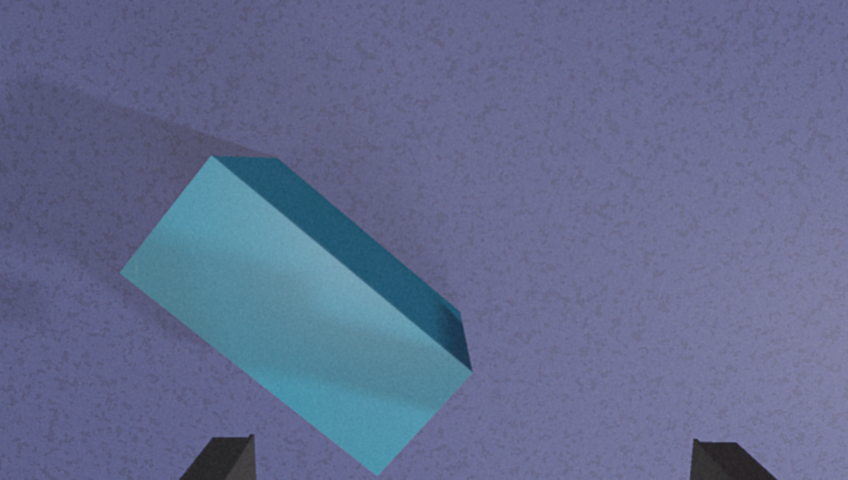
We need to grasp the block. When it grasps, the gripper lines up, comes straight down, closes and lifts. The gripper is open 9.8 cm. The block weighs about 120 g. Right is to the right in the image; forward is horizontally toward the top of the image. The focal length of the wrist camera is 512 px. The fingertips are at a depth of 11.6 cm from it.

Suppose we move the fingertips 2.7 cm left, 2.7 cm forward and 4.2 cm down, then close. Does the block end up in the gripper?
Yes
